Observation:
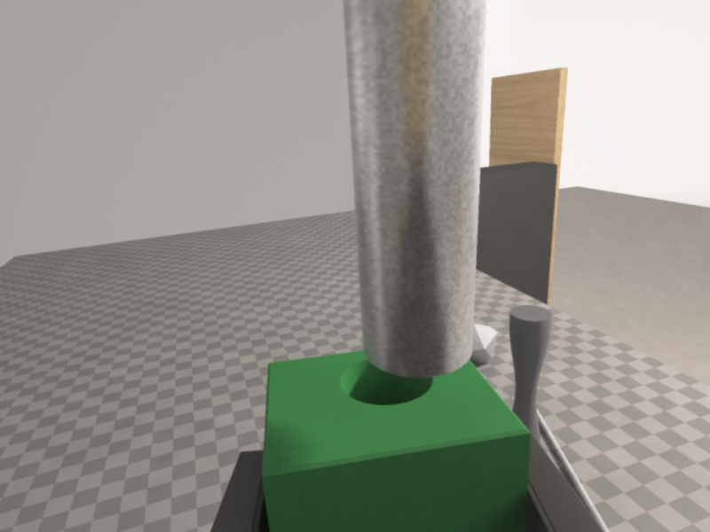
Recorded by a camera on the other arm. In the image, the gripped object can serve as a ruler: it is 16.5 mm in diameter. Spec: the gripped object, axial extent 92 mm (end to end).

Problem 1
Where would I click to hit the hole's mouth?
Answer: (386, 378)
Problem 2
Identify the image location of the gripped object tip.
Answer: (416, 345)
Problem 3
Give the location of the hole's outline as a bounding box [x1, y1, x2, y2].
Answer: [340, 356, 432, 405]
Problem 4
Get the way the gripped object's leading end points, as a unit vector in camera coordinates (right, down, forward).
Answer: [0.06, 0.93, 0.37]
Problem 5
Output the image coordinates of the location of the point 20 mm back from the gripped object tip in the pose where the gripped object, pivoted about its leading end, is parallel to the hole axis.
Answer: (412, 216)
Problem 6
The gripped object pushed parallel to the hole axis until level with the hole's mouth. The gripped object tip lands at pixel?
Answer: (419, 416)
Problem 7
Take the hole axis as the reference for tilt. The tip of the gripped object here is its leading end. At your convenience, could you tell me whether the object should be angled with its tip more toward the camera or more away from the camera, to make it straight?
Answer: Toward
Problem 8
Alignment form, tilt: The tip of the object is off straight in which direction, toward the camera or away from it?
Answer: The tip is off straight by 5° away from the camera.
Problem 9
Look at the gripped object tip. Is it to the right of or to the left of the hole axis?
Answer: Right
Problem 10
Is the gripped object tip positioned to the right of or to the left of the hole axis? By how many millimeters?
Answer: 5.4 mm right
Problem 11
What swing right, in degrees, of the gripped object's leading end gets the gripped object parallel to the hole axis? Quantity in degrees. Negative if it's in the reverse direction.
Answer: 1
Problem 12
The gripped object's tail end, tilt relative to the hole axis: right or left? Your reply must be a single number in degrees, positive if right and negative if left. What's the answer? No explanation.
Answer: 1
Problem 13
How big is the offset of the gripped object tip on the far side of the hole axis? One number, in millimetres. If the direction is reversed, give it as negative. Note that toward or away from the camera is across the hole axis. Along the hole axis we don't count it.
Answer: -12.0
